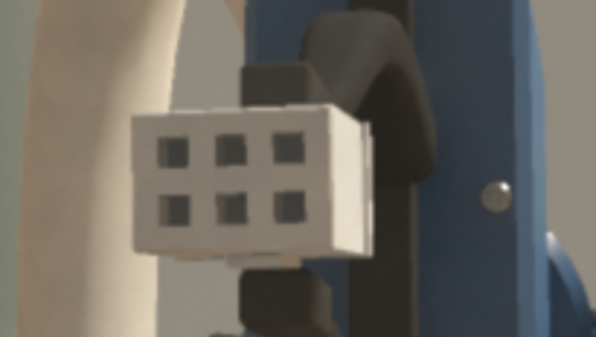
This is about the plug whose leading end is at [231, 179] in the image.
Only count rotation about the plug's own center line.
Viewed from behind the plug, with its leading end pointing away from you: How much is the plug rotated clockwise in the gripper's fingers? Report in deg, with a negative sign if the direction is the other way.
0
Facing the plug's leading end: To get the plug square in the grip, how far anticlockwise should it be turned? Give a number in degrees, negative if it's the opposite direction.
0
